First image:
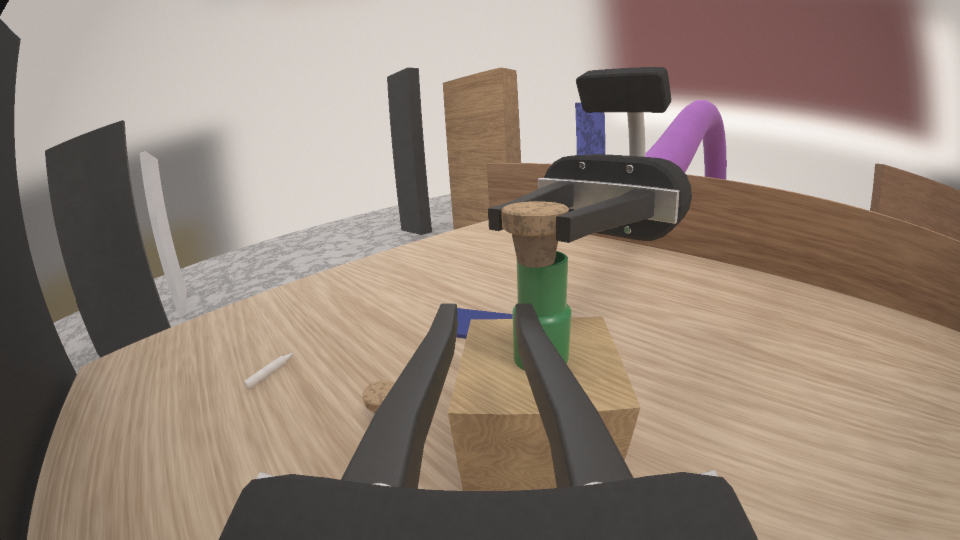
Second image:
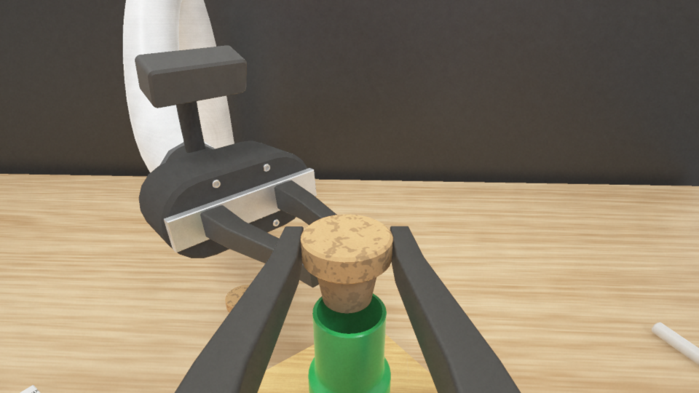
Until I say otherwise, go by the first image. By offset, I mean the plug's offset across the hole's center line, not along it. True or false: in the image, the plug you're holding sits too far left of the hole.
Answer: True
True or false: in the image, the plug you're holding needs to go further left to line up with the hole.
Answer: False
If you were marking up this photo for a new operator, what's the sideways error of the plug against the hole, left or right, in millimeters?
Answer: Left, 3.1 mm
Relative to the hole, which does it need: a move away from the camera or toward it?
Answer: away
